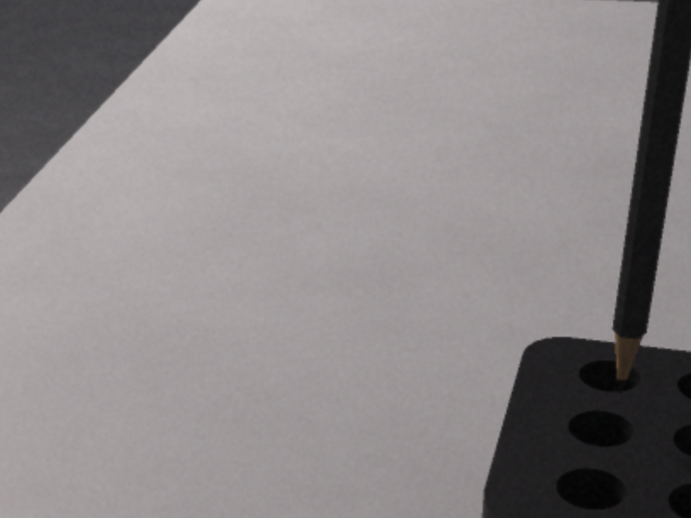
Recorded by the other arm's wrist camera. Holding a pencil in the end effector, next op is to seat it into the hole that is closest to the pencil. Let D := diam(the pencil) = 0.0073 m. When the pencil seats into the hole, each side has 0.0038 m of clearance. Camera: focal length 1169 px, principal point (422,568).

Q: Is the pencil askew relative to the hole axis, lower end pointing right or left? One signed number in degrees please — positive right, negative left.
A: 0
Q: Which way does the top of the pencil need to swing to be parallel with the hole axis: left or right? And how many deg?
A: 0°
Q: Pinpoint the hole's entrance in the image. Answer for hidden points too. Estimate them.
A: (600,428)
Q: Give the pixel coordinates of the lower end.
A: (620,392)
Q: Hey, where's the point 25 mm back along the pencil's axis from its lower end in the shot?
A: (635,288)
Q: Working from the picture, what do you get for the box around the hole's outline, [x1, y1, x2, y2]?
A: [568, 410, 633, 446]
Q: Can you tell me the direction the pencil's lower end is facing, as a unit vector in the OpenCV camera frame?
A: [-0.02, 0.76, 0.65]
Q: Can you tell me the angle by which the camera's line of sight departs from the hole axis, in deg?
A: 57
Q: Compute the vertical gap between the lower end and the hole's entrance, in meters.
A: 0.0100
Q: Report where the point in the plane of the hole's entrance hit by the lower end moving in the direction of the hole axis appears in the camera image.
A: (614,430)
